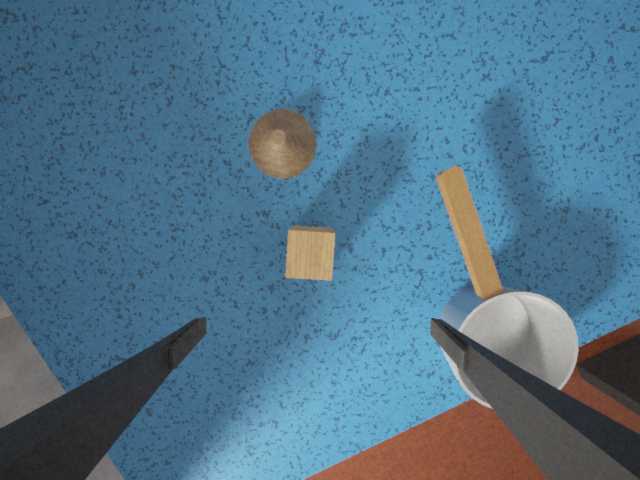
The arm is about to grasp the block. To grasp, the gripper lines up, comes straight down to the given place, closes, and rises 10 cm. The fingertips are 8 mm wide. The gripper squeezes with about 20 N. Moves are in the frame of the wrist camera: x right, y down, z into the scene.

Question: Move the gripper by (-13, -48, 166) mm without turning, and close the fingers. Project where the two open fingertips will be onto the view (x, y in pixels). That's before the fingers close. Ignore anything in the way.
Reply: (255, 232) and (358, 233)

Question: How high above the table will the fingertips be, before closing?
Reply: 52 mm

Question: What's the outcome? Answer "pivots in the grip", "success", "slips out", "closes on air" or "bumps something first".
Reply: success

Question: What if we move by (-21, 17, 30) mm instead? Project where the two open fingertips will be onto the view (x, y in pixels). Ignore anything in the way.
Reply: (190, 338) and (374, 339)

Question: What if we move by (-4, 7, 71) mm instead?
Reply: (238, 305) and (387, 306)
